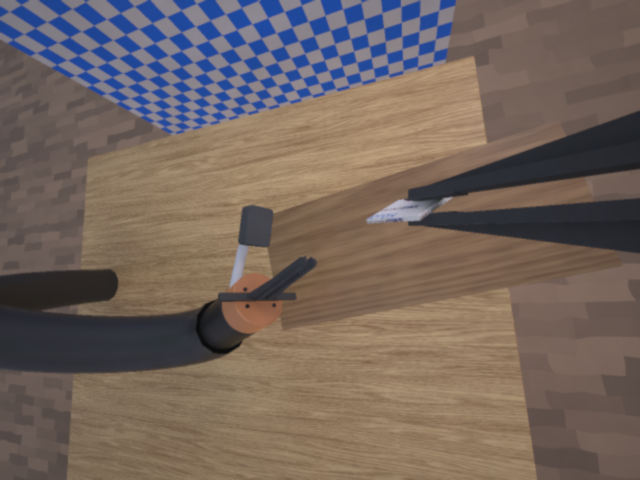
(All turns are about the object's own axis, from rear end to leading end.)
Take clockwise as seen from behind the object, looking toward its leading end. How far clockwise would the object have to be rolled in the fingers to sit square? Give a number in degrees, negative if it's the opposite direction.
+27
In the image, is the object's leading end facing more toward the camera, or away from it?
Away
